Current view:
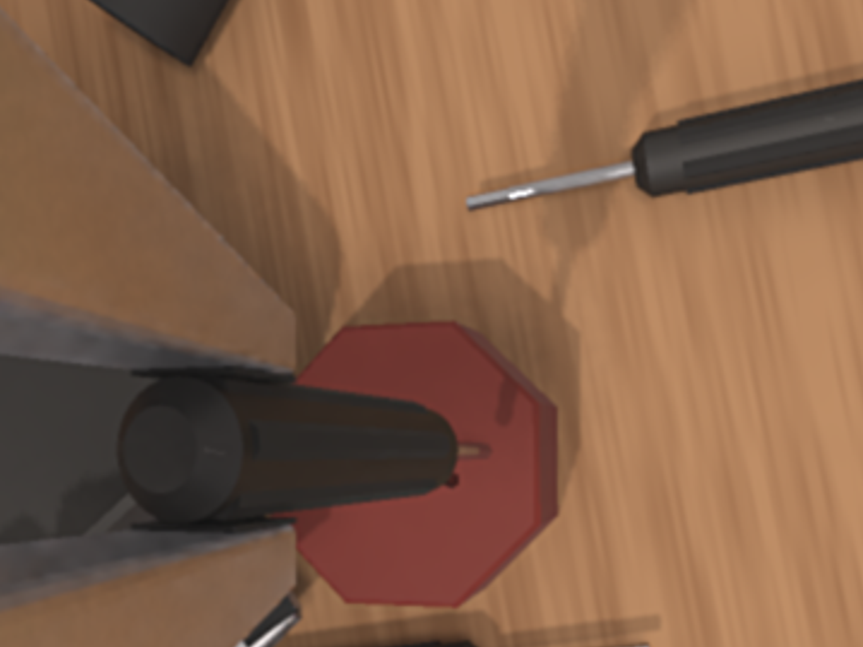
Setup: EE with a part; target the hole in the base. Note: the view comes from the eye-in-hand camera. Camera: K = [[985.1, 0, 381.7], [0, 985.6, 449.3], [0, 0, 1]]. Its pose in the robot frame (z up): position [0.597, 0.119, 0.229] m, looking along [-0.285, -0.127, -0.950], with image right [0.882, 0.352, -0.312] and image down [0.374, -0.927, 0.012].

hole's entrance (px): x=451, y=479
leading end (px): x=484, y=451
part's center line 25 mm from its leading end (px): x=445, y=450
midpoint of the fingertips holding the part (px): x=249, y=449
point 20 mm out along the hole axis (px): x=425, y=484
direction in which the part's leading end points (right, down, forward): [0.37, 0.00, 0.93]
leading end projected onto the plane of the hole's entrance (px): x=494, y=450
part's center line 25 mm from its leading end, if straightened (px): x=453, y=452
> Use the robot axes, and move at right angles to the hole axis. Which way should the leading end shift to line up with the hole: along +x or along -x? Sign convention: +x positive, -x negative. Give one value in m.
-0.0062
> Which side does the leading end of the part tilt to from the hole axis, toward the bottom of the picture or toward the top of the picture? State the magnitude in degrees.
1 degree down
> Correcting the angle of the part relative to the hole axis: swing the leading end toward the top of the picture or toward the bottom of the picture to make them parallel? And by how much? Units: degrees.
1 degree up
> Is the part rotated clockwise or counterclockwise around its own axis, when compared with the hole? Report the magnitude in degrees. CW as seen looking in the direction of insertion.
Unclear from this view: somewhere between 0 degrees and 35 degrees counterclockwise. A closer look or another angle would help.
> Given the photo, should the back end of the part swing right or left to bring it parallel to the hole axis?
right
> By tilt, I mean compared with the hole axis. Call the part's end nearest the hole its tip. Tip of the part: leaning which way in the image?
Right
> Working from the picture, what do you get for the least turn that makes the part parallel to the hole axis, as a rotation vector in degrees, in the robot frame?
[0, 3, 0]
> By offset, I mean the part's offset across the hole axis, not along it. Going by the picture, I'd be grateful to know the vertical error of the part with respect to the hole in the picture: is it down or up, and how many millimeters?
Up, 6.2 mm
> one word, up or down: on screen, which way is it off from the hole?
up
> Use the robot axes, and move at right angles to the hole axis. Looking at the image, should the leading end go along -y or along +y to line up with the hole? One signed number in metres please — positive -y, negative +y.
+0.0092
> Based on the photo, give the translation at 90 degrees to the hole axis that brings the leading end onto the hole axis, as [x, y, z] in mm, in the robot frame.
[-6.2, -9.2, 0.0]
